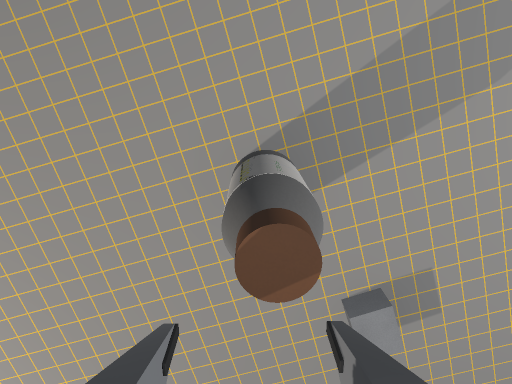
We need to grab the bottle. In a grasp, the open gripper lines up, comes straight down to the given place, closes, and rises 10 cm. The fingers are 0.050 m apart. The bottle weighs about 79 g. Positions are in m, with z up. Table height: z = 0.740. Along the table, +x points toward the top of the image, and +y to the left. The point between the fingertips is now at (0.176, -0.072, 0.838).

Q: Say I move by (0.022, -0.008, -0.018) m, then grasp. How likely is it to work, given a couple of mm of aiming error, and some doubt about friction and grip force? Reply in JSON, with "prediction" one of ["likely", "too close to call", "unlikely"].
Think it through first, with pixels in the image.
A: Open fingertips: (206, 247) and (340, 245)
Their height above the table: 0.081 m
Way in: clear.
The fingers overlap it by 0.019 m from their tips.
Width at the pads: 0.028 m
Once gripped, the pads press on it about 25° from head-on.
Weight: about 79 g
Center of mass: (269, 208), 0.002 m horizontally from the middle of where it's gripped
The pads can hold that.
Answer: {"prediction": "likely"}

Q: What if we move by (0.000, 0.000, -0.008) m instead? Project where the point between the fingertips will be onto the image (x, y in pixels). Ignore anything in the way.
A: (252, 313)

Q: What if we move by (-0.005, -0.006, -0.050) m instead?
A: (264, 266)
